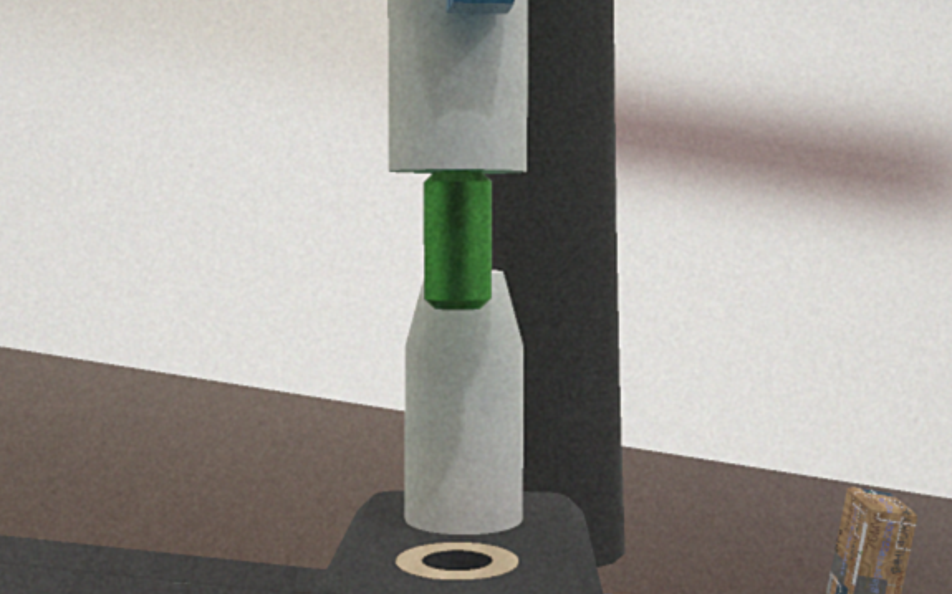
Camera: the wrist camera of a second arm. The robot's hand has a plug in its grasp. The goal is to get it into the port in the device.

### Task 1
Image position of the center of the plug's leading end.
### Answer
(457, 308)

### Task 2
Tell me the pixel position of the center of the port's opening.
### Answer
(457, 560)

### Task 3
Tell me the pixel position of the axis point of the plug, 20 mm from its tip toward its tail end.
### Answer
(457, 57)

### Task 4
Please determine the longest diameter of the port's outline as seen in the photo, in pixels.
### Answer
71 px

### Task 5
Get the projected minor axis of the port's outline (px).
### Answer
21 px

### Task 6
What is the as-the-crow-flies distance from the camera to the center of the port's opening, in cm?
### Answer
9.7 cm

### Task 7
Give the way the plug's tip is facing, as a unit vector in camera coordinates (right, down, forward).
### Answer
[0.00, 1.00, 0.10]

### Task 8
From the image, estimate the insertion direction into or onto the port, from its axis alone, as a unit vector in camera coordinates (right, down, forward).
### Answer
[0.00, 1.00, 0.10]

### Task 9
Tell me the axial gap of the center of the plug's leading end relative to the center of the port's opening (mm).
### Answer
21.0 mm

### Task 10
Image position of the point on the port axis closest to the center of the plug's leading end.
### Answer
(457, 308)

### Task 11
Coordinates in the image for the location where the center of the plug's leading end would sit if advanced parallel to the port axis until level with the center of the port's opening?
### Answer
(457, 560)

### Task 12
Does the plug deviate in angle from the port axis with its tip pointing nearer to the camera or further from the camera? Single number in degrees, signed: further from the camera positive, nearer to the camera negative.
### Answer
0

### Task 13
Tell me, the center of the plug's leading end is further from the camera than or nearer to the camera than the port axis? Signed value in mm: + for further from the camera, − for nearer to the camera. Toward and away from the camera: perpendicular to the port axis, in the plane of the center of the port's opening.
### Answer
0.0
